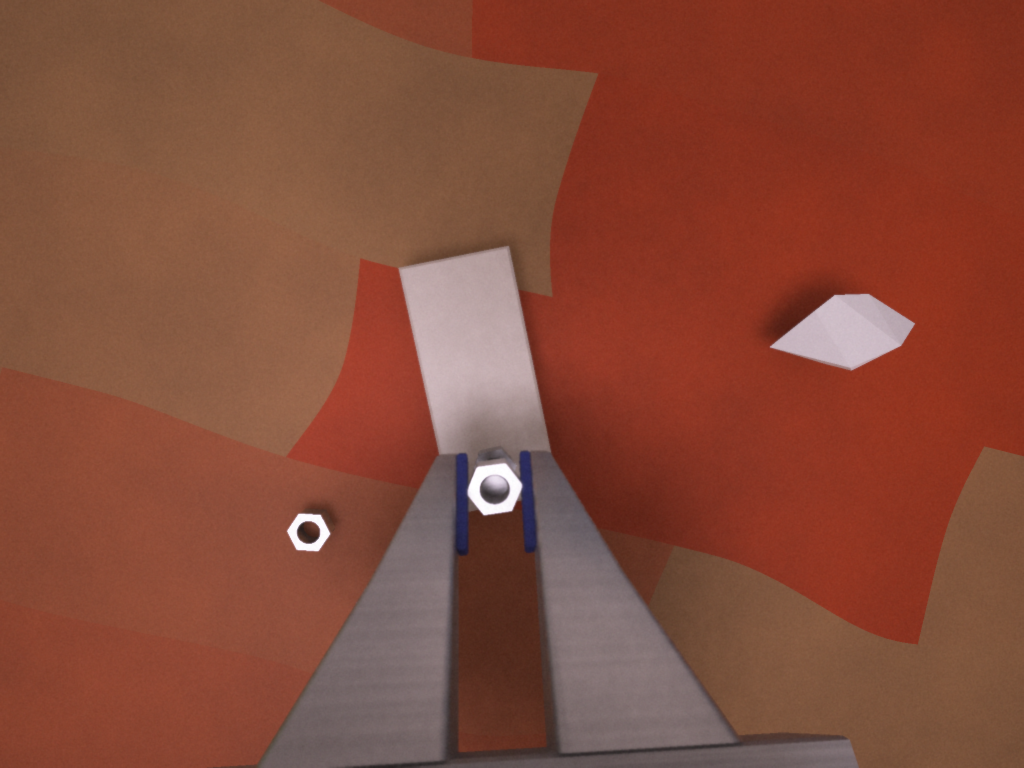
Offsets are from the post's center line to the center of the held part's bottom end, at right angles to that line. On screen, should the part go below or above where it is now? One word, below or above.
below
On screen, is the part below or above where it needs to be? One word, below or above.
above
